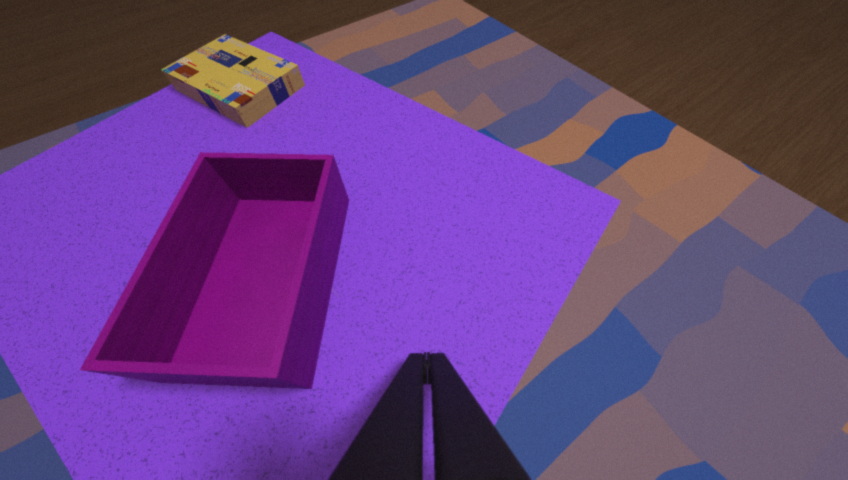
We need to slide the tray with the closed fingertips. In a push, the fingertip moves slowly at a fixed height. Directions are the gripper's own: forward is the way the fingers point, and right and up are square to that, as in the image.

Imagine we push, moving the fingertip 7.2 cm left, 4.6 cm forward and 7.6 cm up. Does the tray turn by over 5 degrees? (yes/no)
yes
